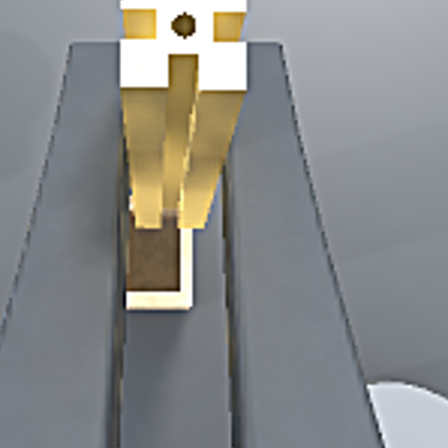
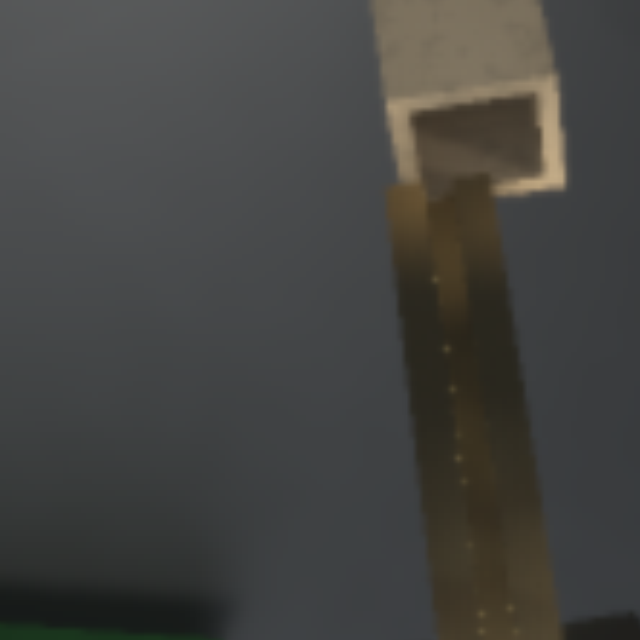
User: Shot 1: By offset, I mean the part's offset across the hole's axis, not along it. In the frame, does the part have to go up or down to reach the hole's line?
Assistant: It has to go down in the frame.
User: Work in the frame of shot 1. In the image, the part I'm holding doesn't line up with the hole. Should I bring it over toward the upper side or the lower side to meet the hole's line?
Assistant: lower
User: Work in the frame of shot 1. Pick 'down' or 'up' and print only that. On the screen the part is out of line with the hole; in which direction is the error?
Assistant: up
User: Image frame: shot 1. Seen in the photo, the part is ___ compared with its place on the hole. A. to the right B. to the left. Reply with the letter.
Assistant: A
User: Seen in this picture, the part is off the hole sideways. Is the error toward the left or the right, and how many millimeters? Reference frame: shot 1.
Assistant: Toward the right, 4.4 mm
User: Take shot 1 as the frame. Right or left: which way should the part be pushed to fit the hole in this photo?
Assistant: It should be pushed to the left.
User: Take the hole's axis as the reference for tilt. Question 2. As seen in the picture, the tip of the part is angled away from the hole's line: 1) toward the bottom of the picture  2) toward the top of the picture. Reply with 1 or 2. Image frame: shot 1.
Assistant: 1
